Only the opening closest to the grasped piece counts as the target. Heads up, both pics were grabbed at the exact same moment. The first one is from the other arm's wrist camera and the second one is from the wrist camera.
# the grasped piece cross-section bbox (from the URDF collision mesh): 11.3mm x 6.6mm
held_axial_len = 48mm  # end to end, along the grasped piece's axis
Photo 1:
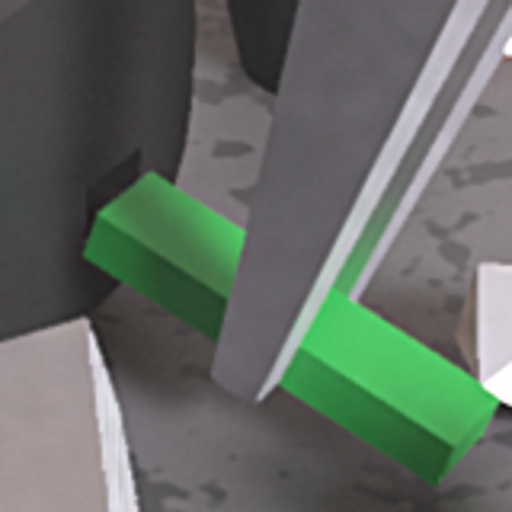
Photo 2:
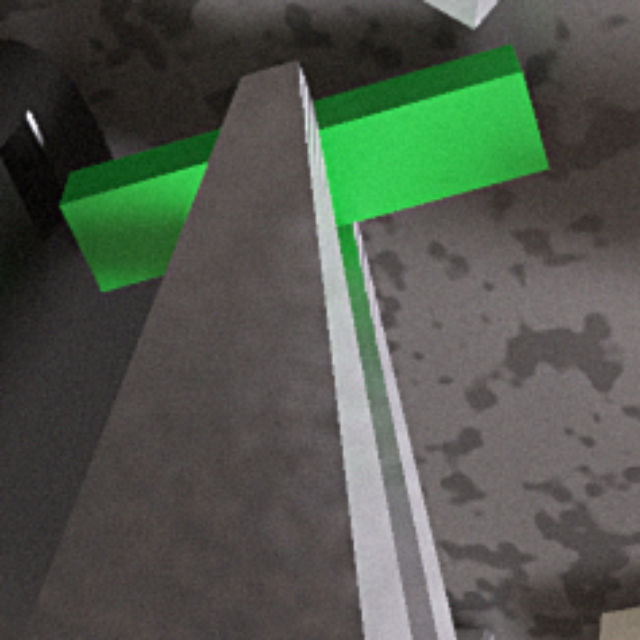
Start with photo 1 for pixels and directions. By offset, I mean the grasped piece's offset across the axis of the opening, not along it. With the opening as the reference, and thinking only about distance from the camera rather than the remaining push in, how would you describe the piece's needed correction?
Further from the camera
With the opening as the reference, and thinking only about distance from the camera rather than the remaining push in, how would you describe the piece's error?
Closer to the camera than the target
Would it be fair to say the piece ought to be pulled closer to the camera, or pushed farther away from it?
pushed
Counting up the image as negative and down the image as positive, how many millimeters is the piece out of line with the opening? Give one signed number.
+2.0 mm
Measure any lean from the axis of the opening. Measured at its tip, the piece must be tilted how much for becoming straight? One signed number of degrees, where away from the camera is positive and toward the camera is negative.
+9°
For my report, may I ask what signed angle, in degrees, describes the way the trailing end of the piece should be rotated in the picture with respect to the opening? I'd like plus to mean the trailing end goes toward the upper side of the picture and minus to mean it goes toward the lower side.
+12°
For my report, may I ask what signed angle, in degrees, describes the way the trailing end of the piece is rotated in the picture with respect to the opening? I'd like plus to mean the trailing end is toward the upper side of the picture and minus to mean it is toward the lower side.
-12°
